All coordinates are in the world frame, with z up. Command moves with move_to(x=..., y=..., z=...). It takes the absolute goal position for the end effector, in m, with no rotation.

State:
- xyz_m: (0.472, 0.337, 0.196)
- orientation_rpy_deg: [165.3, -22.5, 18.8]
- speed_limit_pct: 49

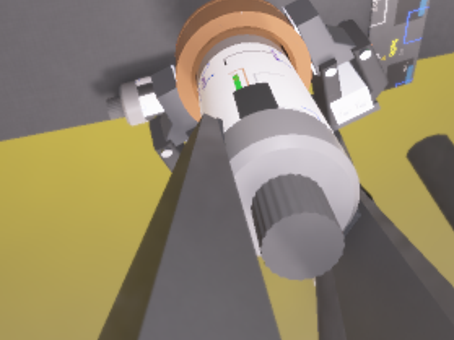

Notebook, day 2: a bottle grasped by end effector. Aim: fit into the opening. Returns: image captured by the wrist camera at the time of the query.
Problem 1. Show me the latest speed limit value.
49%
